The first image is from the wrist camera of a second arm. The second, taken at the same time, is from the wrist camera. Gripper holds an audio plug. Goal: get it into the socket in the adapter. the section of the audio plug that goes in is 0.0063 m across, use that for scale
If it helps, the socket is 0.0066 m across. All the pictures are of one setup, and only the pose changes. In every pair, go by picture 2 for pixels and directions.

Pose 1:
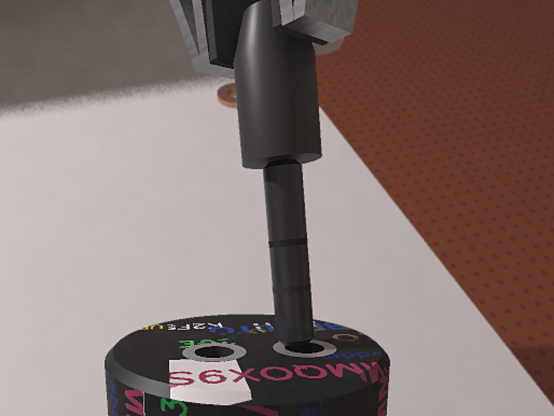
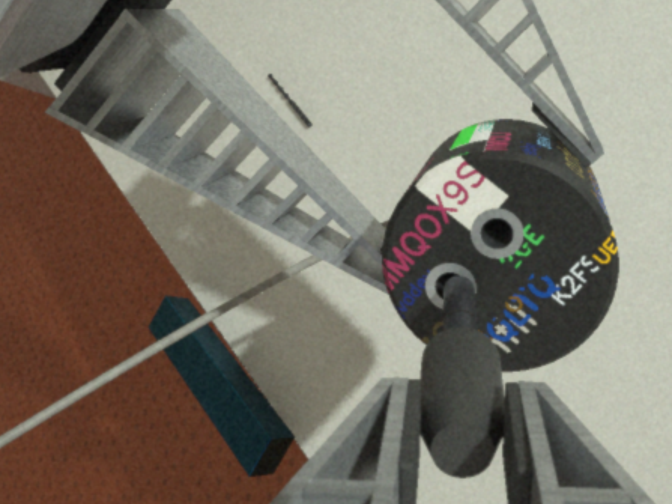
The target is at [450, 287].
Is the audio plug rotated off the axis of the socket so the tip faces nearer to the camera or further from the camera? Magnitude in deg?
Further, 1.8 deg
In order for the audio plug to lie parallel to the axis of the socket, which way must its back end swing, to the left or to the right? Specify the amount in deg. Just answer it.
Left, 6.5 deg
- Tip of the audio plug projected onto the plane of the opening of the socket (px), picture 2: [459, 287]

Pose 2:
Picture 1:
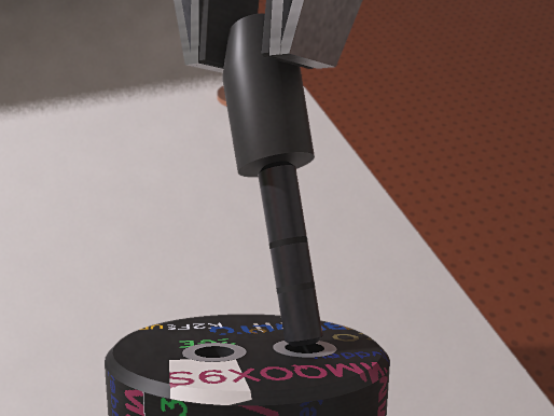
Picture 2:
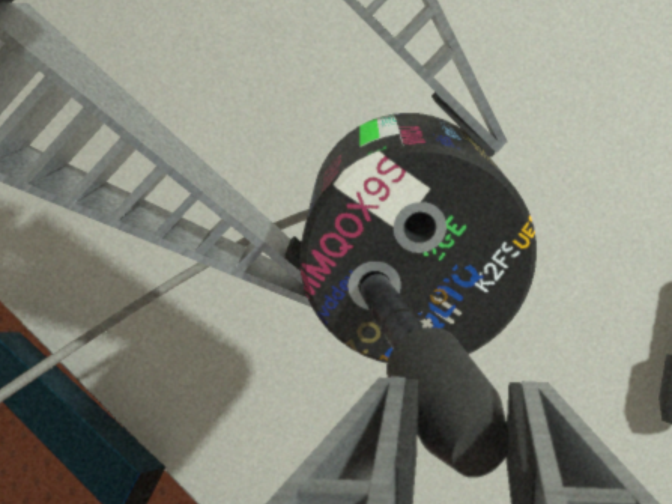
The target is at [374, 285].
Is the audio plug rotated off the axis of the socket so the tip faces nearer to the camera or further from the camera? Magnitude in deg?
Nearer, 1.9 deg
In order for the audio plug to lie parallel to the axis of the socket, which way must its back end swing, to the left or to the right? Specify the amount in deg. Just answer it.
Left, 14.0 deg
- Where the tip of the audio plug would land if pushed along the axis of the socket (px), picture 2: [374, 285]

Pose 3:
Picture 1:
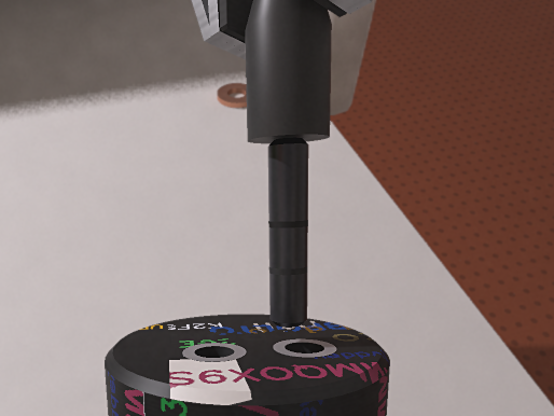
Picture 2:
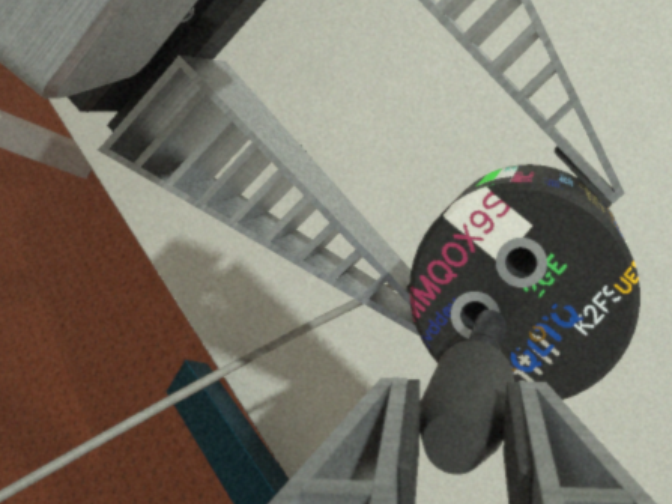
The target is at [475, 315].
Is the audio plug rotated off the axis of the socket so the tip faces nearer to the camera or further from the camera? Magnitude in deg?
Further, 1.5 deg
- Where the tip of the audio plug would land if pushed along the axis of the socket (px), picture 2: [492, 318]

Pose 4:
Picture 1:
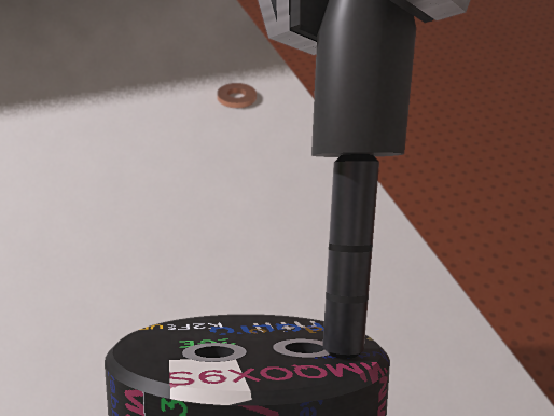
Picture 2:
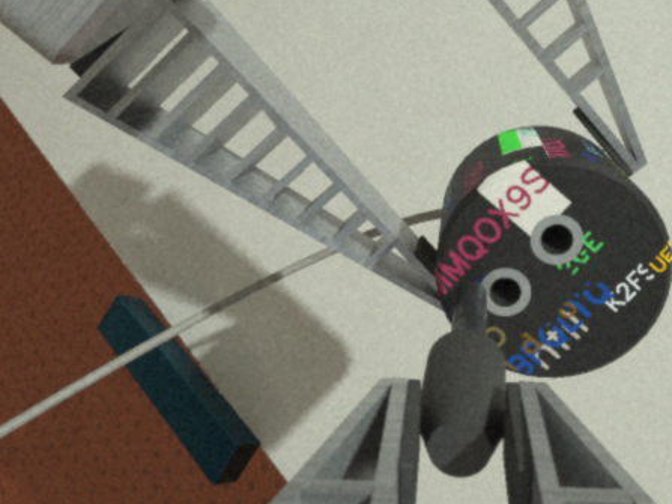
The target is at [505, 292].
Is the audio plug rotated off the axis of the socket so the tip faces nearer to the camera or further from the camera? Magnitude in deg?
Further, 1.1 deg
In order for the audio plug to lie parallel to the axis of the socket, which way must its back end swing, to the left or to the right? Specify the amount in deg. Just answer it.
Right, 2.0 deg
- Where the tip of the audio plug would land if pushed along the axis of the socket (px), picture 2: [471, 293]

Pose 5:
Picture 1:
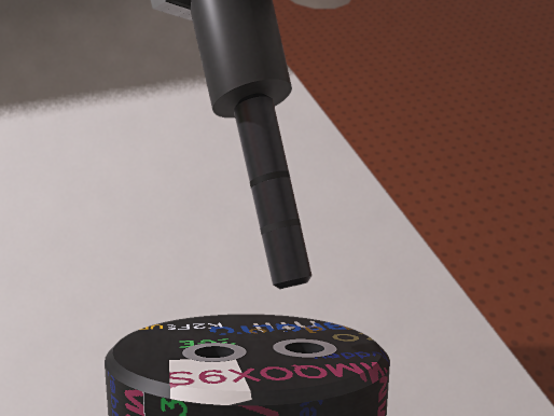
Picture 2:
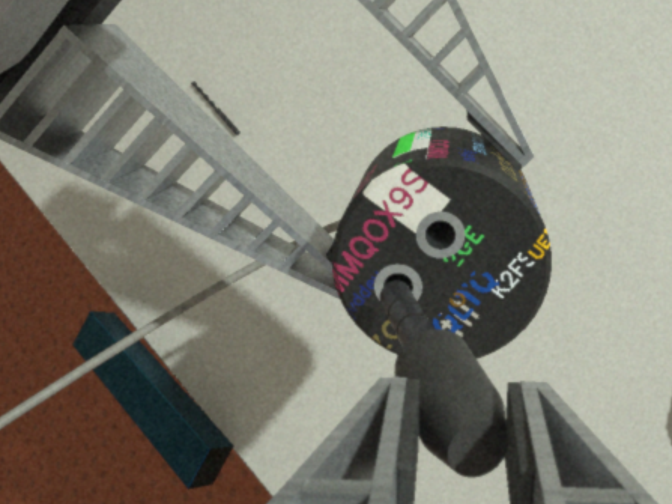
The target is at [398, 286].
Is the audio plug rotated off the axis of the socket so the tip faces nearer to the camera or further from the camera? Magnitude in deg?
Further, 3.9 deg
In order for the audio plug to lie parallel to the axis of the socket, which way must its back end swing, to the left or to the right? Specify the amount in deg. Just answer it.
Left, 16.3 deg
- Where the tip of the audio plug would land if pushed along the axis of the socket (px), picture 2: [398, 273]
